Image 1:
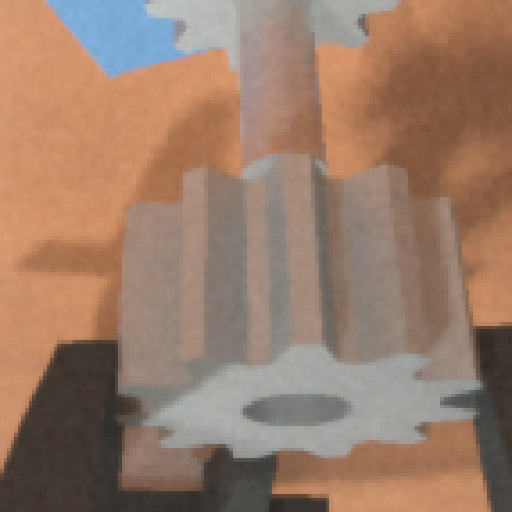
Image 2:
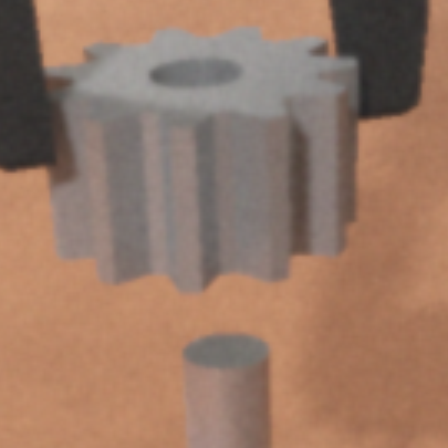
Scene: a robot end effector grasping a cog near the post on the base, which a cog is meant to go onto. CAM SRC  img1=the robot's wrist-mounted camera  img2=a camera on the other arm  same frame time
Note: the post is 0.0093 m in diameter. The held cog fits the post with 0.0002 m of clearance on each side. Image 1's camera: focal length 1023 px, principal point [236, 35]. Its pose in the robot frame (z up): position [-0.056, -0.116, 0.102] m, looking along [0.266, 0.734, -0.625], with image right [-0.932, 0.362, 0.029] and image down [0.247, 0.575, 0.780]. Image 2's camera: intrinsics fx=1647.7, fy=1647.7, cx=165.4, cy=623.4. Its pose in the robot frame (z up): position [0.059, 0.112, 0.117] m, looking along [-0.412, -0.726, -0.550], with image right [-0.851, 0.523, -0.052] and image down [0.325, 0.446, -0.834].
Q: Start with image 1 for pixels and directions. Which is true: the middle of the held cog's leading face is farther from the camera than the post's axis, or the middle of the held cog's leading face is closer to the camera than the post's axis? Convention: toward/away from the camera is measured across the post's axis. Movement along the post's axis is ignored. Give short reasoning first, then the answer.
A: Image 1: leading end at [289, 236], post at [285, 175]
Image 2: leading end at [204, 228], post at [226, 350]
Let g be the gap along the axis, d the offset away from image 1's camera, and s the offset to the right in image 1
s ≈ 0.0 mm
In image 1 it looks 5.9 mm out along the axis: 0.86 g + 0.51 d = 5.9
In image 2 it looks 12.8 mm out along the axis: 0.91 g - 0.39 d + 0.11 s = 12.8
Solving: g = 11.0 mm, d = -7.1 mm
Answer: Closer

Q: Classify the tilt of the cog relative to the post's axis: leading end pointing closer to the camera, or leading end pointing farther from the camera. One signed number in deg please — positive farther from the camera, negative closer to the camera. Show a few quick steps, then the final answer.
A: If it were straight, the cog would be seen about 63° from end-on
It's seen about 65° from end-on
Its rear end leans 65 - 63 = 2° farther from the camera, so its leading end points closer to the camera
Answer: -2

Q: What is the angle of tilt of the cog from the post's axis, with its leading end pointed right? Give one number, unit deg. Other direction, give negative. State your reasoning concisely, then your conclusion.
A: Leading end at [289, 236]
10 mm back along its center line: [294, 338]
If it were straight, that would be at [295, 336]
The difference has a component of 1.7 px left
At about 11.05 px/mm, that's 1.7 / 11.05 = 0.2 mm
Its rear end leans asin(0.2 / 10) = 1° that way, so its leading end points right
Answer: 1
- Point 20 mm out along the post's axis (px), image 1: [297, 355]
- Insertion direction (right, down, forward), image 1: [-0.03, -0.78, 0.63]
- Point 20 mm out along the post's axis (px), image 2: [219, 164]
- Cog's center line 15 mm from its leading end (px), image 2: [197, 87]
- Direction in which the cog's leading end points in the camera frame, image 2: [0.06, 0.81, 0.58]
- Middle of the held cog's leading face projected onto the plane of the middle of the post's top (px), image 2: [208, 325]
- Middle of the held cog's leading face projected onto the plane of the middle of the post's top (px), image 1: [282, 140]

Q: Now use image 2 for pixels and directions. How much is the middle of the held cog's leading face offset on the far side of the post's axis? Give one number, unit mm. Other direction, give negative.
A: 6.8

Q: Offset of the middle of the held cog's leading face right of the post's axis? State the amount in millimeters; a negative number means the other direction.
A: -1.8

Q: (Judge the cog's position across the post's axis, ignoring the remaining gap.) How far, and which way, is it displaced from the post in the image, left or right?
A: 1.8 mm left
